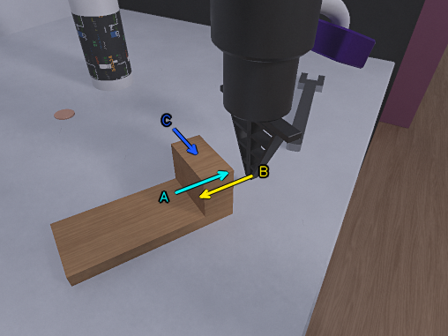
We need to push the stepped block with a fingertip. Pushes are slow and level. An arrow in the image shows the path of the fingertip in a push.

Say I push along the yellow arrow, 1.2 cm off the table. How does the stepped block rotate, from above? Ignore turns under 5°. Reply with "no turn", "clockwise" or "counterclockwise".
no turn
